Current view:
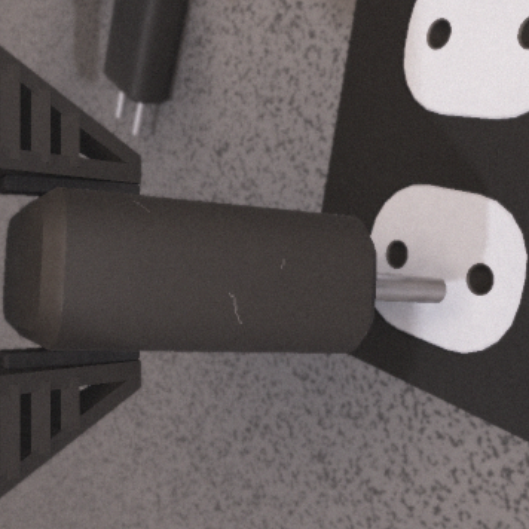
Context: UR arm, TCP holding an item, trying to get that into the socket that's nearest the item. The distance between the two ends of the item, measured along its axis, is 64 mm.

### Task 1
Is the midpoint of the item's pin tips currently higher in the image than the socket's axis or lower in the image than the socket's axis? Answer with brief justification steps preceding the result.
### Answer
Tip at (402, 289), socket at (435, 266)
Gap along the axis ≈ 9.6 mm
Pushed straight in, it lands at (438, 288)
Its miss has a component of 22.3 px down in the image
Scale that way ≈ 5.58 px/mm
Offset = 22.3 / 5.58 = 4.0 mm
=> lower

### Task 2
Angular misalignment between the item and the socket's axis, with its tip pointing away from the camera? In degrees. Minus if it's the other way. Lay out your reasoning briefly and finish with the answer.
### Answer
Tip at (402, 289)
50 mm back along its center line: (120, 273)
If it were straight, that would be at (144, 293)
The difference has a component of 30.2 px away from the camera
At about 3.31 px/mm, that's 30.2 / 3.31 = 9.1 mm
Its back end leans asin(9.1 / 50) = 10° that way, so its tip points toward the camera
=> -10

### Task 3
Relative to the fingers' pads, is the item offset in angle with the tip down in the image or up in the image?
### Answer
down

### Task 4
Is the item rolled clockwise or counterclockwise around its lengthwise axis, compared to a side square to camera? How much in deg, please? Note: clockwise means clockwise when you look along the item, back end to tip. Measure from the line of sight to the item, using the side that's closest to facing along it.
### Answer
counterclockwise, 1 degree

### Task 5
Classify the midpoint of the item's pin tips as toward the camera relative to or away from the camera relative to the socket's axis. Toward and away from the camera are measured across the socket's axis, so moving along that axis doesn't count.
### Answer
toward

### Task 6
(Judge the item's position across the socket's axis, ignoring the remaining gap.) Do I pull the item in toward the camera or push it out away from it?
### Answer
Push it out away from the camera, 0.6 mm.

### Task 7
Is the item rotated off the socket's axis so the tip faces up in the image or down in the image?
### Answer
down

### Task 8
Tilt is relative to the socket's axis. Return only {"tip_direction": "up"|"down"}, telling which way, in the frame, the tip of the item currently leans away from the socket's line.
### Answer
{"tip_direction": "down"}

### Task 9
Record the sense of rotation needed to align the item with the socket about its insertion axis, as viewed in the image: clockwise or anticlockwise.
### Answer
clockwise

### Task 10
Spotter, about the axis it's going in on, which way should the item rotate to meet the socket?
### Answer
Clockwise

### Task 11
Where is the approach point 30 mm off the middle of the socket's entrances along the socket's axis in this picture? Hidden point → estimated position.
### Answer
(308, 265)

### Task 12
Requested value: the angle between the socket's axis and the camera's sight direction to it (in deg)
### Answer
39 degrees
